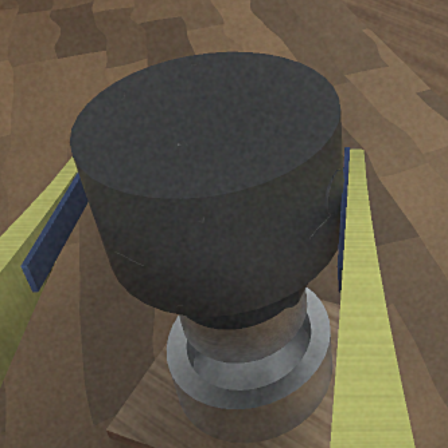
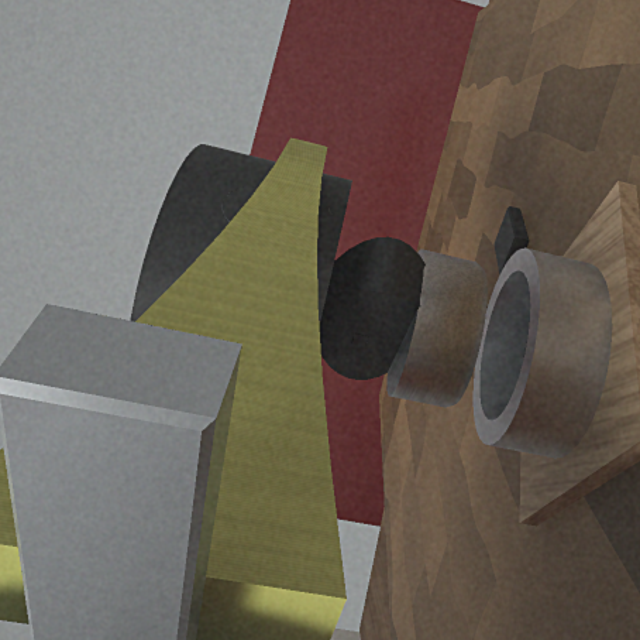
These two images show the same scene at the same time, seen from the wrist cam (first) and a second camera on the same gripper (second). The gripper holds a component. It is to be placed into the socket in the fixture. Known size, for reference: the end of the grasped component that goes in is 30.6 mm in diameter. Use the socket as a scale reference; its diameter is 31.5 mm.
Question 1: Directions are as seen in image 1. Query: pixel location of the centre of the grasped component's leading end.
x=245, y=312

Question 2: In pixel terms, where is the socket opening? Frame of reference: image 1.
x=249, y=334

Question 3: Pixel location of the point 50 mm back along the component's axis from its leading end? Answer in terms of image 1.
x=216, y=151

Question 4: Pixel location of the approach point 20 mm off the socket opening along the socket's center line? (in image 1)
x=239, y=281

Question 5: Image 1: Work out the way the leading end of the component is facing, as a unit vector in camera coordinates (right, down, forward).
[0.02, 0.82, 0.57]

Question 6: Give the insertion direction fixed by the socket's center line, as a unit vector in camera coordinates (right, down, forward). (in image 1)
[0.02, 0.82, 0.57]

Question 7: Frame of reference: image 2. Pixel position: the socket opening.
x=503, y=343

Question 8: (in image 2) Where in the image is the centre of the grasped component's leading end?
x=465, y=334

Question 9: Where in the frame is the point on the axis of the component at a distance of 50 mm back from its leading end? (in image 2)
x=224, y=282

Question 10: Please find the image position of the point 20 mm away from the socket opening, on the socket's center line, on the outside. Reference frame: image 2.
x=410, y=323

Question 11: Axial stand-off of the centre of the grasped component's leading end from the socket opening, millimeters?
8.3 mm

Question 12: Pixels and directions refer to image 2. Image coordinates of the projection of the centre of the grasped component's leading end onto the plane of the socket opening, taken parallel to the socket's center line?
x=503, y=342

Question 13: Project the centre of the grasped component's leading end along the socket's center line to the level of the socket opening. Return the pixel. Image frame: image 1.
x=249, y=333
